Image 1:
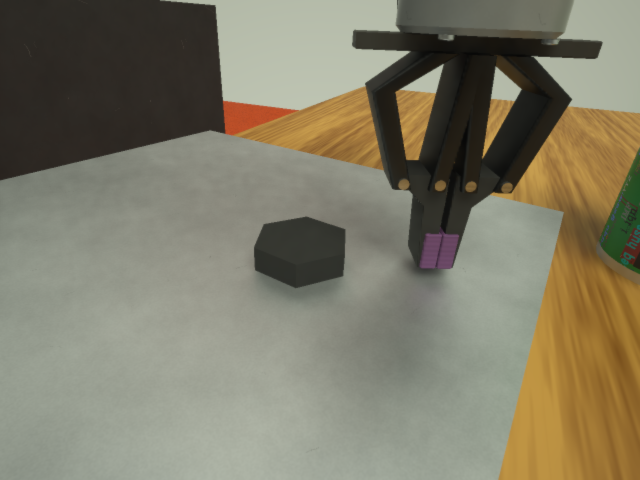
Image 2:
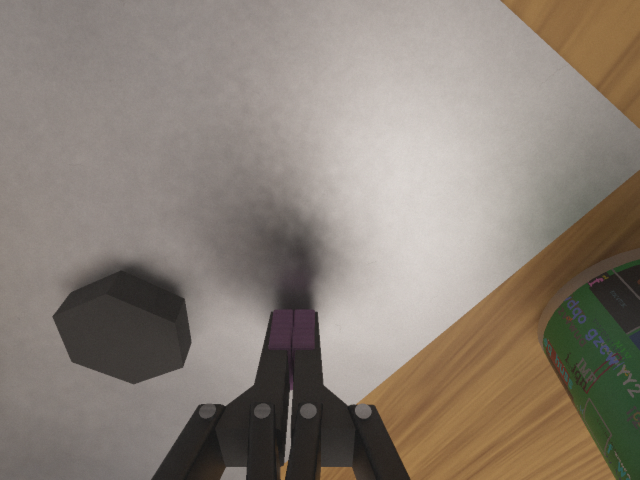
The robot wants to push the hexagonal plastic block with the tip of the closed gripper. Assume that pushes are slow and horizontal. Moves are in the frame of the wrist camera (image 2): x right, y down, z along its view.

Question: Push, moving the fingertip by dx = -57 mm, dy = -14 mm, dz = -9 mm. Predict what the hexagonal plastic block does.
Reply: It slides, and turns counterclockwise by about 25° (seen from above).

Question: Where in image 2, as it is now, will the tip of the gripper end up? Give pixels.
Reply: [131, 297]

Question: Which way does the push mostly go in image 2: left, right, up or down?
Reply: left
